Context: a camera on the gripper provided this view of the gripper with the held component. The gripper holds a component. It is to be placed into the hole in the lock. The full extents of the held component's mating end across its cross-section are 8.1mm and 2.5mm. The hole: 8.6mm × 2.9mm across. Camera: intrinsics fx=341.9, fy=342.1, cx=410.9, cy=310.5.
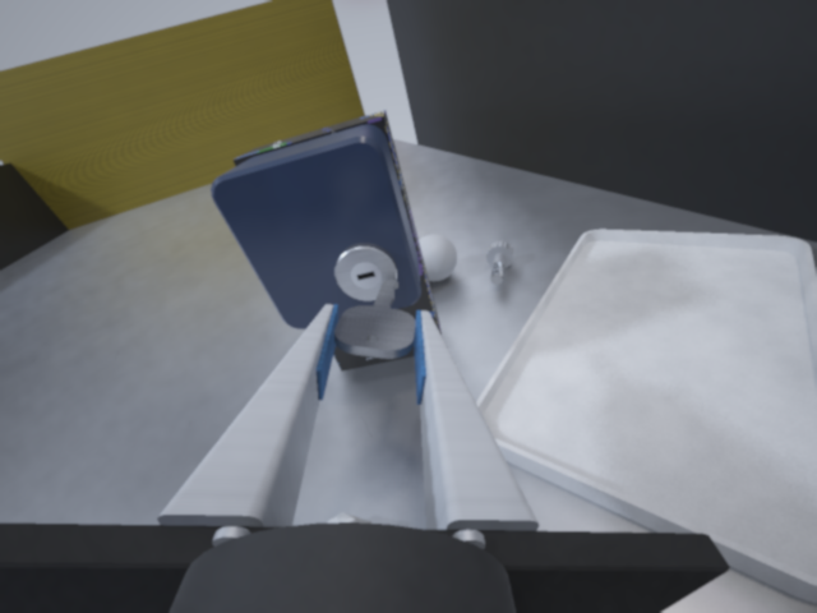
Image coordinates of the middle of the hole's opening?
[366, 275]

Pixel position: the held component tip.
[392, 281]

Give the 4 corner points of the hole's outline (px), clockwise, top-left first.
[356, 275], [373, 270], [375, 276], [358, 280]

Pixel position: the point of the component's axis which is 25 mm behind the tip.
[384, 306]

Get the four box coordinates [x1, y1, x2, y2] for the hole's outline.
[356, 270, 375, 280]

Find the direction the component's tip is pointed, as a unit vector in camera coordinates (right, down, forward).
[0.09, -0.48, 0.87]

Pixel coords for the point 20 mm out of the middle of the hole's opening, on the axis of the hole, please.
[362, 298]

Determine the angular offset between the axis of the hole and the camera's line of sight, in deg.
30

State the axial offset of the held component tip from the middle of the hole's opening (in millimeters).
1.5

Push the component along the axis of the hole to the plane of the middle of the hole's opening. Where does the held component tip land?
[392, 280]

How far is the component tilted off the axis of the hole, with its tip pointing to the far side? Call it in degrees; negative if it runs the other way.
5

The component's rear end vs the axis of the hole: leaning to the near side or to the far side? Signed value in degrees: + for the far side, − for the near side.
-5

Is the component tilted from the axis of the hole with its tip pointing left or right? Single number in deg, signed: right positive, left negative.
7

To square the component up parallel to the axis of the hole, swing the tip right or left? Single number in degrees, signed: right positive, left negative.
-7

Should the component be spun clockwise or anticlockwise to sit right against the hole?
anticlockwise

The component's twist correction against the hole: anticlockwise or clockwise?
The twist correction is anticlockwise.

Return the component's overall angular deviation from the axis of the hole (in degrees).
9
